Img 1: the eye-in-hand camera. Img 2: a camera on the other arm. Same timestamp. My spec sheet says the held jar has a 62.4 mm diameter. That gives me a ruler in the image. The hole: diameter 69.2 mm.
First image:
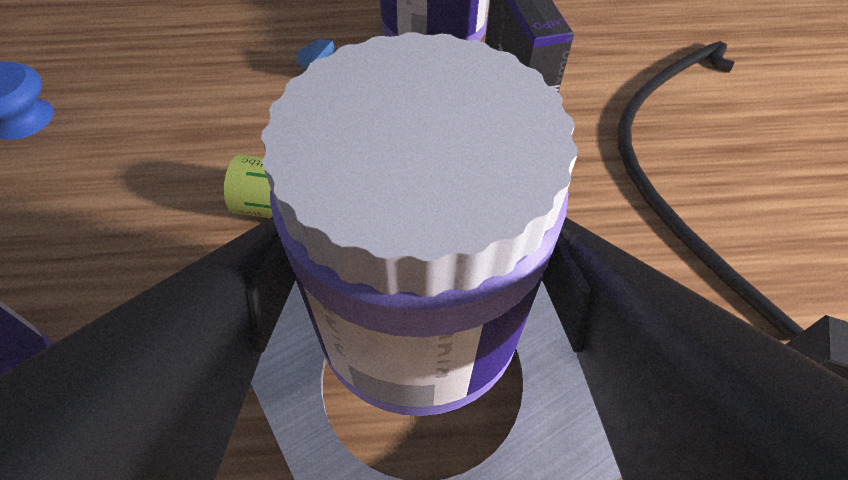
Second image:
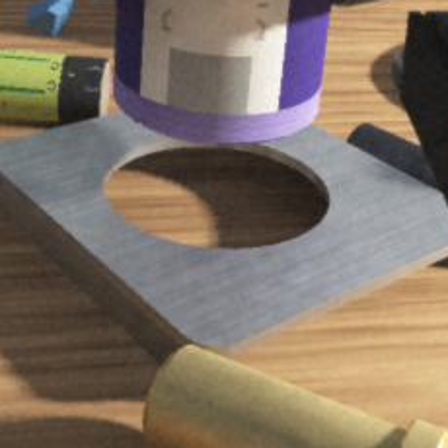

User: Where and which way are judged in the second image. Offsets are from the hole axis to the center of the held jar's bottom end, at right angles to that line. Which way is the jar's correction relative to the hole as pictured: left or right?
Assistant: Right

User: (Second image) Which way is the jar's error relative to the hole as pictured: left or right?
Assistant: Left

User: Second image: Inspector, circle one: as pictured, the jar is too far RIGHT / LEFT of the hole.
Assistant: Left

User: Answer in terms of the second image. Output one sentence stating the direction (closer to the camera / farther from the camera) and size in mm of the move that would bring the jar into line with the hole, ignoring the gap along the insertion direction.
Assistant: Move it 8.6 mm closer to the camera.
